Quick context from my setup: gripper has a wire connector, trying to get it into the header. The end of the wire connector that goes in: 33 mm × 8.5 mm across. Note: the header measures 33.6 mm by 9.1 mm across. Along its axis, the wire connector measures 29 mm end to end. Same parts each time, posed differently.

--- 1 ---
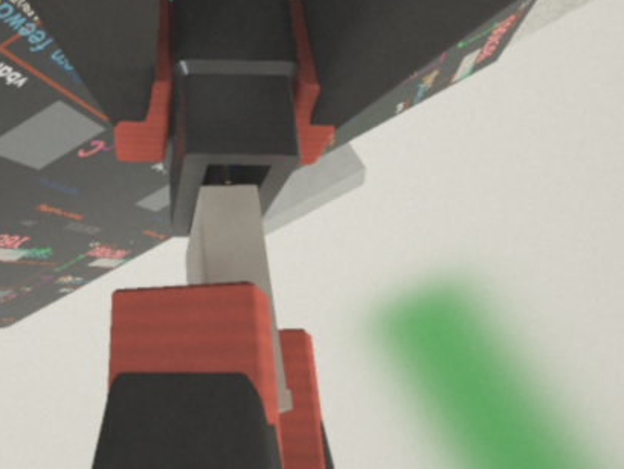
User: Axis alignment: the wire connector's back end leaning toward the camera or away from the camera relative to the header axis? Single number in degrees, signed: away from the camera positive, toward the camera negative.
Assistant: -3.8
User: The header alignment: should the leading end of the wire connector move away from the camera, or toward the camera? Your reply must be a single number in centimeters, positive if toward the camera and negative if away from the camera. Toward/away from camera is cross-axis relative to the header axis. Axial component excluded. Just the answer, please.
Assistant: +0.6
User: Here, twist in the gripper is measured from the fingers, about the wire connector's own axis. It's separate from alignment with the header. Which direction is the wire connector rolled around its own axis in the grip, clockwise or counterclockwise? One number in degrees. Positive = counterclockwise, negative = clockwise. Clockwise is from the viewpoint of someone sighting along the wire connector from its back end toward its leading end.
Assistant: -22.9

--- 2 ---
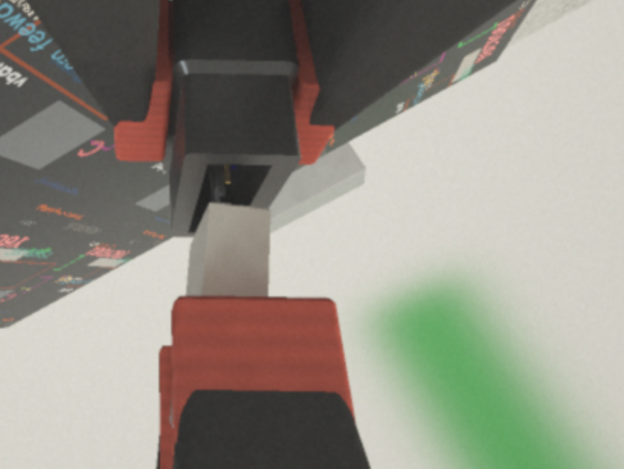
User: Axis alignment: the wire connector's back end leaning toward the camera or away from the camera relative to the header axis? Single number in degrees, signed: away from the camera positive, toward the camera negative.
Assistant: +3.8
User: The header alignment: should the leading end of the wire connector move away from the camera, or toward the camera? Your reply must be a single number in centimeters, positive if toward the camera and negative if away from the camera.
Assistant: +0.2
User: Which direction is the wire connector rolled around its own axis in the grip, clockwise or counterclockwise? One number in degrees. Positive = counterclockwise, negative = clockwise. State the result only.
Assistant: -0.4

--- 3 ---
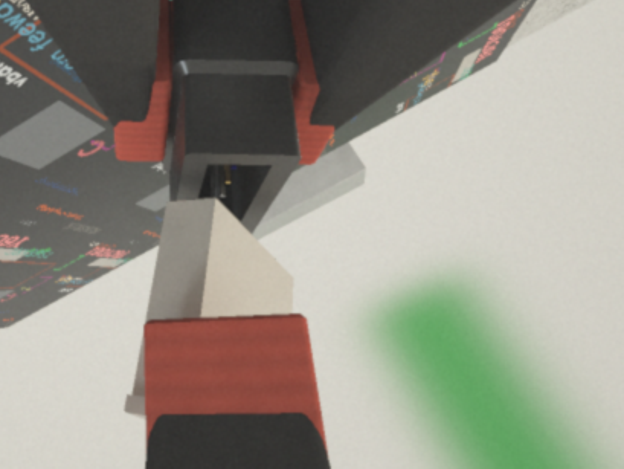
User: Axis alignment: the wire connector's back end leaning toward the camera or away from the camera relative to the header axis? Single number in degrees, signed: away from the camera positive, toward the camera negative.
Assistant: -6.2
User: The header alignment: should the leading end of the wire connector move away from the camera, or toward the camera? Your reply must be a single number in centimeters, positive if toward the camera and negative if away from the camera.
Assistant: +0.6
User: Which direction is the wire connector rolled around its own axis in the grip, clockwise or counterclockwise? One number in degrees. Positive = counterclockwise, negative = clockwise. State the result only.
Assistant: +22.3

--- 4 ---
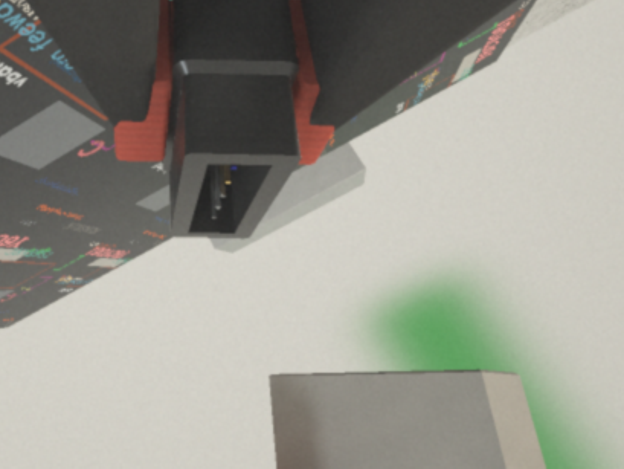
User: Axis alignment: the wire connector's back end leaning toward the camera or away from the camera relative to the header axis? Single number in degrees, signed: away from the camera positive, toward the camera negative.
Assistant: +0.8

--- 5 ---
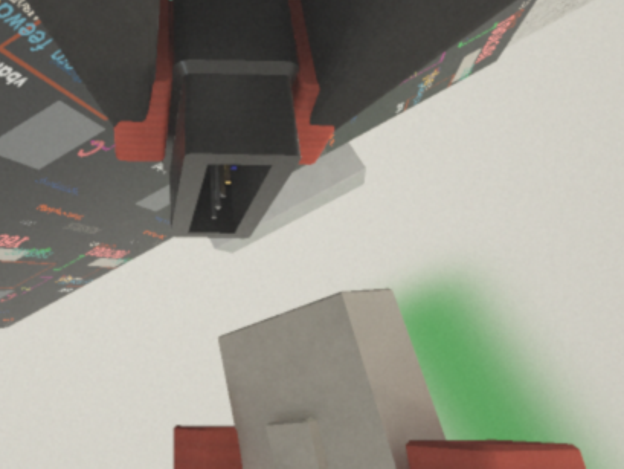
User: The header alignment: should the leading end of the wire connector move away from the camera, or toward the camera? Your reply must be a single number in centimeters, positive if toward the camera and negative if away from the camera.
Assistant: +0.3

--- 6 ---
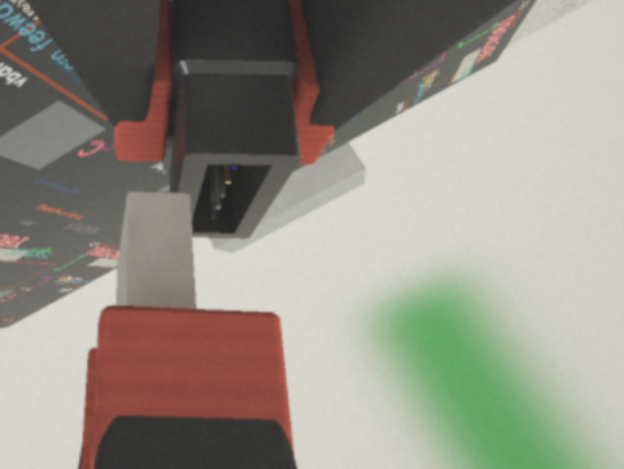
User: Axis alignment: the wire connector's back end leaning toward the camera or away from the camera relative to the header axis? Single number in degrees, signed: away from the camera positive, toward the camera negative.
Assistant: -5.1
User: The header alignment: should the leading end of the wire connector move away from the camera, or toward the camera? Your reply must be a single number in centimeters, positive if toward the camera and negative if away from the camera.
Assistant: -0.1
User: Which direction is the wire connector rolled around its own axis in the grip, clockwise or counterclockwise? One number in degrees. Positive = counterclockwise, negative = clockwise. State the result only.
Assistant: +1.8

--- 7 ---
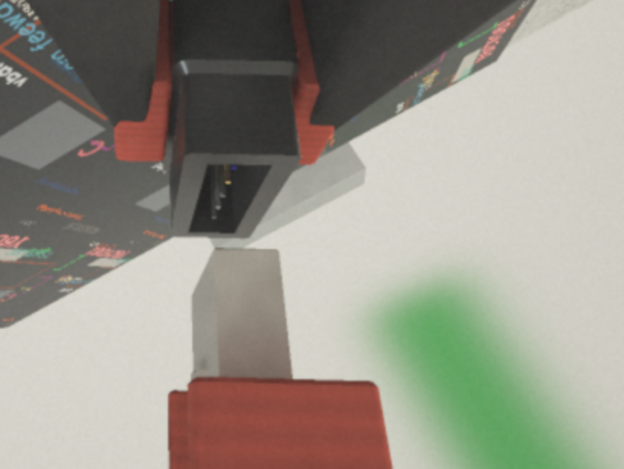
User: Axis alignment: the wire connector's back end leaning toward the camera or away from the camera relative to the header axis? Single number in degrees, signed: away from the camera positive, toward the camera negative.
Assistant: 0.0
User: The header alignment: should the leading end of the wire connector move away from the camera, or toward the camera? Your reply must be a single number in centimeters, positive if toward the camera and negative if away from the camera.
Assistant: 0.0
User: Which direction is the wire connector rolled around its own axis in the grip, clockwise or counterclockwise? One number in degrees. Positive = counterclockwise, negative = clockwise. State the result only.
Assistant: 0.0

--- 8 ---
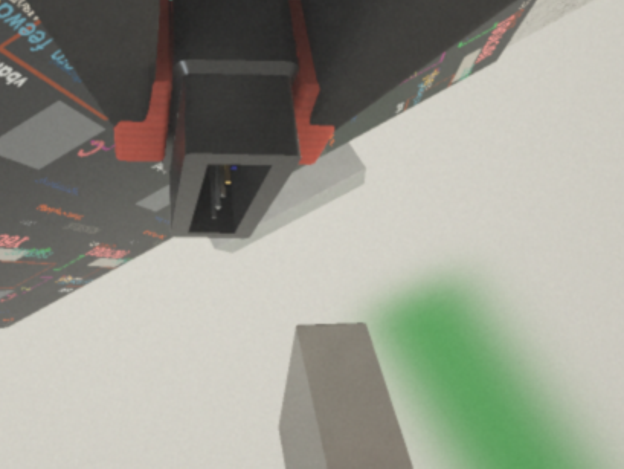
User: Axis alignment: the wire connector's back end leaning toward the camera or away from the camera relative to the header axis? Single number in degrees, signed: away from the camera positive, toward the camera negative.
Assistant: -19.8
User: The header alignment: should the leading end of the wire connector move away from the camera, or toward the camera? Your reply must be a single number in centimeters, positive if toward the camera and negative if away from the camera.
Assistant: +0.3
